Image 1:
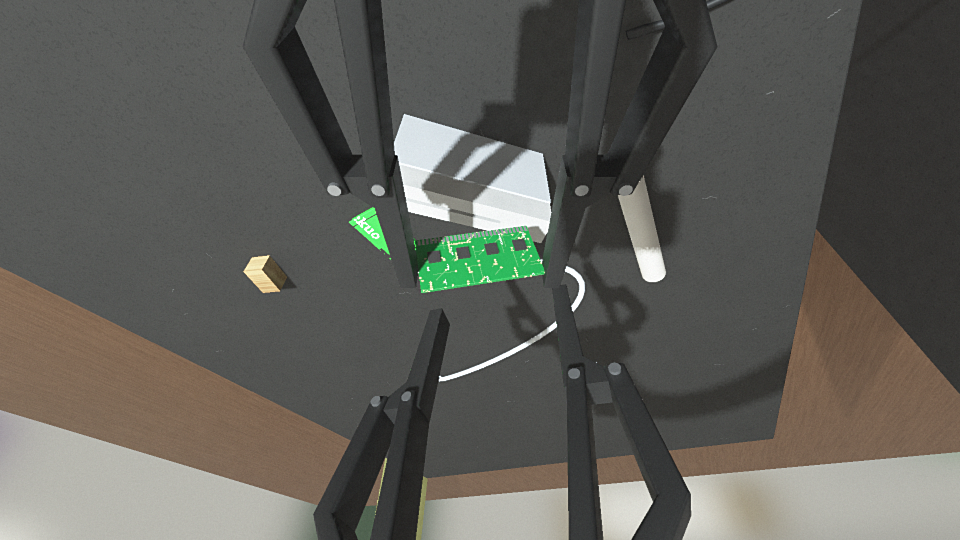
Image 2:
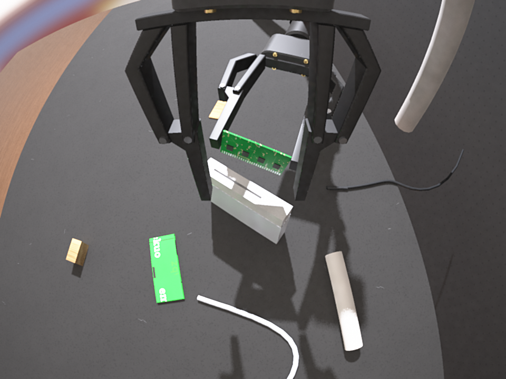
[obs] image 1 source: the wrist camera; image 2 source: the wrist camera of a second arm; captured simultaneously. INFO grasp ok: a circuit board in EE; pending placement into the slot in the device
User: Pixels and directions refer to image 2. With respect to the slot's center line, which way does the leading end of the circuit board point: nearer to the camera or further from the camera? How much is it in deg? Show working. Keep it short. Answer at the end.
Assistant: Leading end at (250, 163)
30 mm back along its center line: (257, 145)
If it were straight, that would be at (249, 141)
The difference has a component of 3.8 px nearer to the camera
At about 0.99 px/mm, that's 3.8 / 0.99 = 3.8 mm
Its rear end leans asin(3.8 / 30) = 7° that way, so its leading end points further from the camera
So: 7 degrees further
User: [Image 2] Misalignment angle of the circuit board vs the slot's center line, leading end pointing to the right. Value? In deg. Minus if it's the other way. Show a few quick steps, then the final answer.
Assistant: Leading end at (250, 163)
30 mm back along its center line: (257, 145)
If it were straight, that would be at (249, 141)
The difference has a component of 7.0 px to the right
At about 1.28 px/mm, that's 7.0 / 1.28 = 5.5 mm
Its rear end leans asin(5.5 / 30) = 11° that way, so its leading end points to the left
So: -11
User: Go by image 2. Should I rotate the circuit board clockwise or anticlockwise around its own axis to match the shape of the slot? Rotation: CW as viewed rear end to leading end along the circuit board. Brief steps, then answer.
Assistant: Across its leading end, its midline runs from (221, 151) to (279, 174)
Matched to the slot, that would run from (225, 145) to (276, 181)
So it's rolled about 16° anticlockwise
So: clockwise
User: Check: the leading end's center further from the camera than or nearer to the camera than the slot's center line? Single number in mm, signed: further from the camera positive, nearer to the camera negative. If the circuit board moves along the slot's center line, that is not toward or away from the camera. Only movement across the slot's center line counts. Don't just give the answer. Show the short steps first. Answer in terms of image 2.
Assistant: Image 2: leading end at (250, 163), slot at (236, 183)
Image 1: leading end at (471, 233), slot at (452, 210)
Let g be the gap along the axis, d the offset away from image 2's camera, and s the offset to the right in image 2
s ≈ 14.3 mm
In image 2 it looks 15.9 mm out along the axis: 0.5 g + 0.86 d - 0.05 s = 15.9
In image 1 it looks 10.3 mm out along the axis: 0.63 g - 0.66 d - 0.41 s = 10.3
Solving: g = 28.5 mm, d = 2.7 mm
So: 2.7
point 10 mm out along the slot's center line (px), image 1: (451, 221)
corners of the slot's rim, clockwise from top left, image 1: (403, 196), (501, 220), (499, 223), (402, 200)
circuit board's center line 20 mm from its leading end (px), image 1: (479, 262)
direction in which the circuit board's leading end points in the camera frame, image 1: [-0.19, -0.75, 0.63]
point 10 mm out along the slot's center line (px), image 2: (236, 177)
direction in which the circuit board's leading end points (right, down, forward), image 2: [-0.18, 0.37, 0.91]
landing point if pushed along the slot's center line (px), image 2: (251, 179)
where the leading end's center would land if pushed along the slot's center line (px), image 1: (473, 199)
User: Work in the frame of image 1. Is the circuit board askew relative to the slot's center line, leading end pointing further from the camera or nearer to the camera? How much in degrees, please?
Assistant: 1 degree nearer
